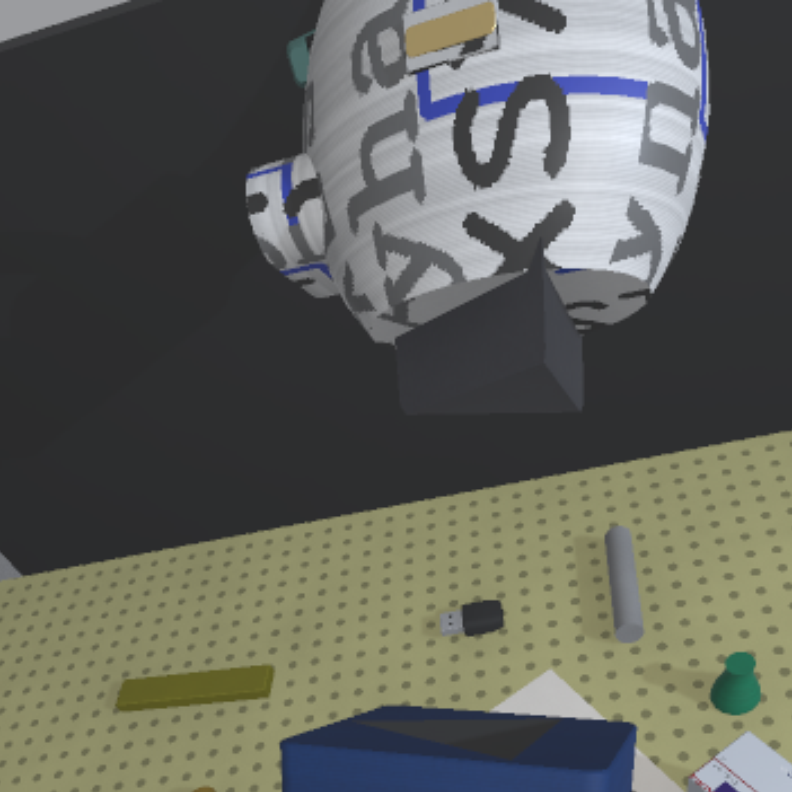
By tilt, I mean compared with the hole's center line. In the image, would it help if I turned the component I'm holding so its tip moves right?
No
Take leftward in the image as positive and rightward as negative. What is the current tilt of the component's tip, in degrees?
-5°
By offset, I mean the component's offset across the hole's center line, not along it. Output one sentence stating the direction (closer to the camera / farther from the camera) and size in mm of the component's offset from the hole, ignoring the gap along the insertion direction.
The component is 7.1 mm farther from the camera.
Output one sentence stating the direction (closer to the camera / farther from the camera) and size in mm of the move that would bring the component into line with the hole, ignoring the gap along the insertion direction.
Move it 7.1 mm closer to the camera.
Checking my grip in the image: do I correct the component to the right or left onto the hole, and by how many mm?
Left, 3.8 mm
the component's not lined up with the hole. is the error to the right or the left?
to the right
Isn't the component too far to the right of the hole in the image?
Yes
